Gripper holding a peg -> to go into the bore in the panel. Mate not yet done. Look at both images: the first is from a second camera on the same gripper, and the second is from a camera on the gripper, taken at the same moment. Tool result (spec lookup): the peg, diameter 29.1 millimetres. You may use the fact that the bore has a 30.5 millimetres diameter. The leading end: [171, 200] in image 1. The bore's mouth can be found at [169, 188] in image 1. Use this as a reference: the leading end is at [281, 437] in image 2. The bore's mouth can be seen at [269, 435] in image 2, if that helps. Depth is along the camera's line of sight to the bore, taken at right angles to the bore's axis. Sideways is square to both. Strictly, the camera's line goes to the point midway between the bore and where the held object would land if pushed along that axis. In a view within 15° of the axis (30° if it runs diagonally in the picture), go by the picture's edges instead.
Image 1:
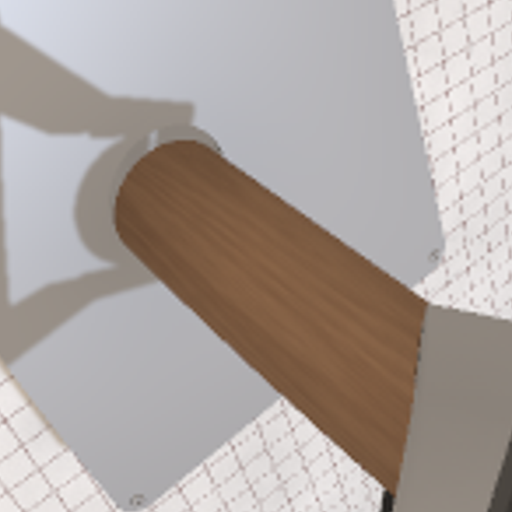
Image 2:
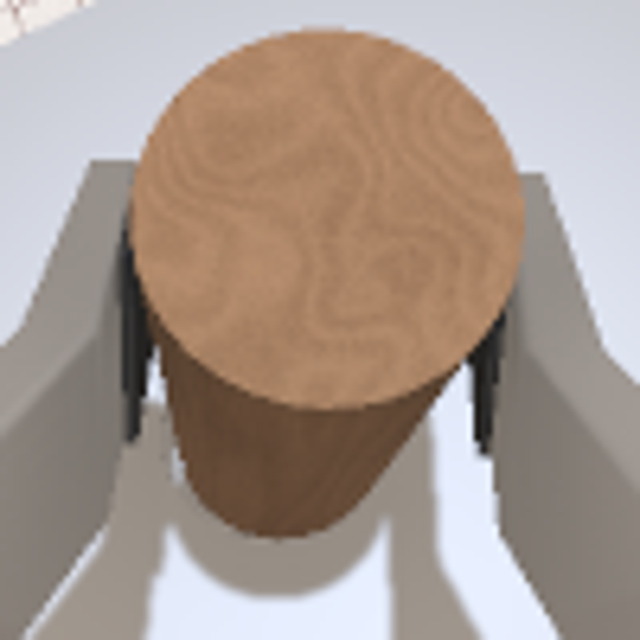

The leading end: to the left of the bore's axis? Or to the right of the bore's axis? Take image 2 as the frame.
Right

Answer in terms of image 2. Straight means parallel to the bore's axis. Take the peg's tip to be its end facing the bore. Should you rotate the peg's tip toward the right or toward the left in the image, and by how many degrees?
Toward the right, 2°

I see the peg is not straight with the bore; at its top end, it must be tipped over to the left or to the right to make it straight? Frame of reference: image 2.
It must be tipped to the left.

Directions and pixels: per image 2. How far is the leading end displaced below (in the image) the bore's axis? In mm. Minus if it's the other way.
0.7

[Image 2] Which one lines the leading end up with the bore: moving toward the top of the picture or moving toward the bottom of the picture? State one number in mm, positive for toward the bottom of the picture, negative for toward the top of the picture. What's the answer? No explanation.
-0.7

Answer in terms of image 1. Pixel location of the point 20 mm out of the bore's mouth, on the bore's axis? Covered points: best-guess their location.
[217, 224]

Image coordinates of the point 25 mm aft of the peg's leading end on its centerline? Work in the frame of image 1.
[232, 251]

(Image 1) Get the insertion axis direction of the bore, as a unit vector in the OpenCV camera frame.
[-0.68, -0.41, 0.61]

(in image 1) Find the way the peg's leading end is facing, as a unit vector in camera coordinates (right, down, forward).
[-0.67, -0.44, 0.60]

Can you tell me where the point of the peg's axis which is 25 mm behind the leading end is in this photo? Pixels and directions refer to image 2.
[287, 410]

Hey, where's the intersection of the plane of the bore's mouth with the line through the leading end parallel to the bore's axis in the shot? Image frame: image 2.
[281, 440]

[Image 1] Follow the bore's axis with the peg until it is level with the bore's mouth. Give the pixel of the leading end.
[166, 196]
